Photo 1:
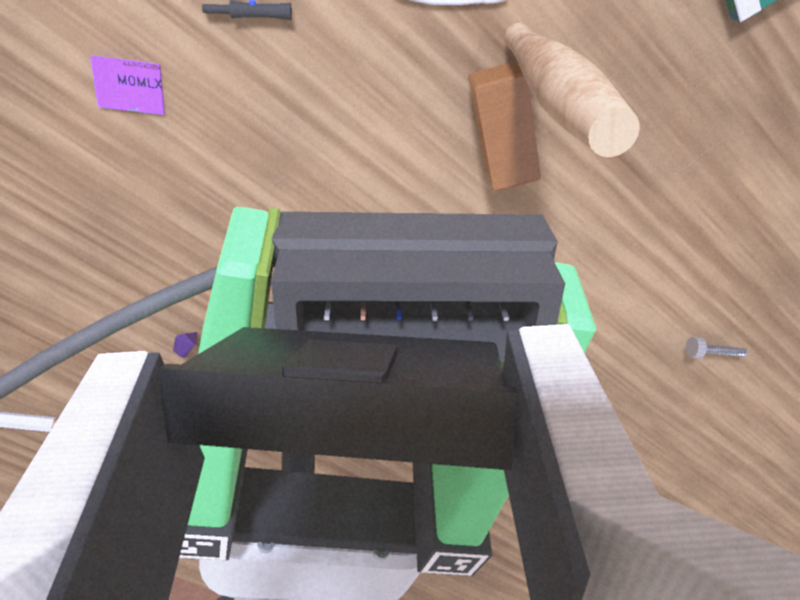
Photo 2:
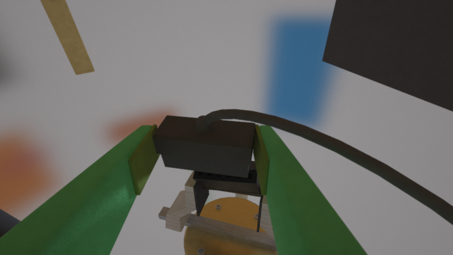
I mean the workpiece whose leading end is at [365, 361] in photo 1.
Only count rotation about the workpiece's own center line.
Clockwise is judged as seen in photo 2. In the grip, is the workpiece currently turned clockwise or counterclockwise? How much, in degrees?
Counterclockwise, 6 degrees
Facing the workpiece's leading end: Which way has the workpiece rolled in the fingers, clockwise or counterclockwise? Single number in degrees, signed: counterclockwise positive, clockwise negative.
6
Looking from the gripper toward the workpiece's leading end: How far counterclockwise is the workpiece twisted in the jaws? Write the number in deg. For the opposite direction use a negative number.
-6
